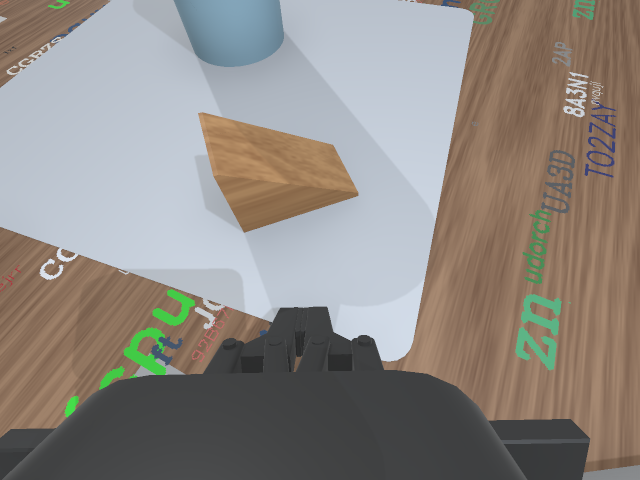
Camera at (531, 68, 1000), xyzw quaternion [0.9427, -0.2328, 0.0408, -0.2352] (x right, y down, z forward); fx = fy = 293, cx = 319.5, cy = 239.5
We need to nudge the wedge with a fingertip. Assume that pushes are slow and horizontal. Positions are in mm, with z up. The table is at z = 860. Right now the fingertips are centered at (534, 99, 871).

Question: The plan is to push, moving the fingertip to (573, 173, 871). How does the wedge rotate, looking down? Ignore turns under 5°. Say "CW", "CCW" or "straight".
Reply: CCW

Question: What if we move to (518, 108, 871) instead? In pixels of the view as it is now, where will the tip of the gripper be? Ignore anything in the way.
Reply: (262, 316)
